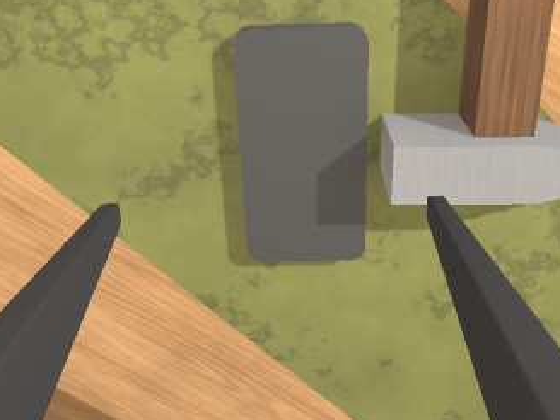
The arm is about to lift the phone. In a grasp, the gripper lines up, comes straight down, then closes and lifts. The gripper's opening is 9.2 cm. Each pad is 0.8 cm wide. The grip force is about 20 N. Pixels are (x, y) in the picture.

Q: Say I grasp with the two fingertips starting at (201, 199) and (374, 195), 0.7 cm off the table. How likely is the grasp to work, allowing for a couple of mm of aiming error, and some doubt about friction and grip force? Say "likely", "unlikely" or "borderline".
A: borderline
